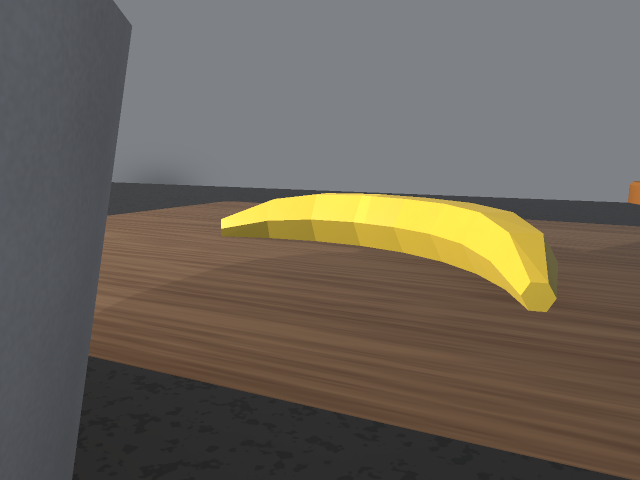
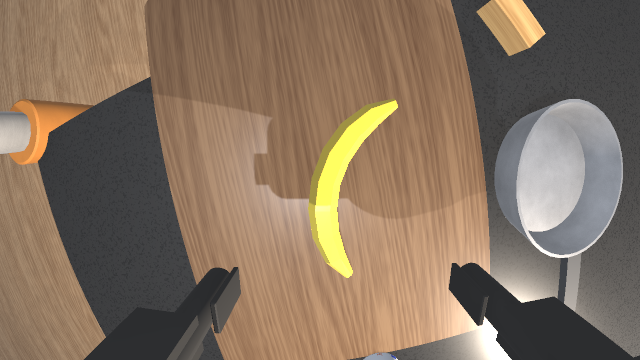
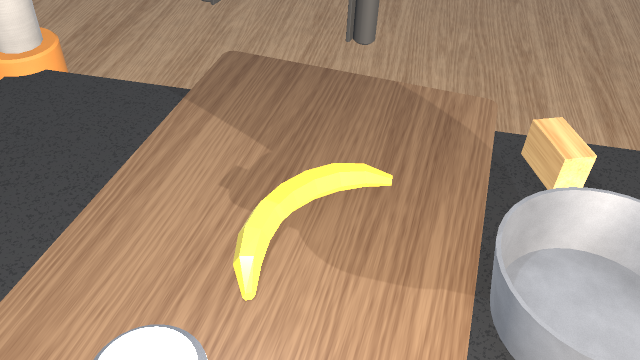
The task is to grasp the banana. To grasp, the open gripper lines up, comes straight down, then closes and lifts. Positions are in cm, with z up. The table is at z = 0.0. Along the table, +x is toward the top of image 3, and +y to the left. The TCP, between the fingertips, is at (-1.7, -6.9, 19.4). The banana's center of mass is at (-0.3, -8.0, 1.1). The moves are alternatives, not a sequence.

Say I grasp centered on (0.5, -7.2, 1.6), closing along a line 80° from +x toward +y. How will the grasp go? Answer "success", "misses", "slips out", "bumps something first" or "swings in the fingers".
slips out

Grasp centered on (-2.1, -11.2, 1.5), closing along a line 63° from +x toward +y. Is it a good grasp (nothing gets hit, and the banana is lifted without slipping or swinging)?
No.
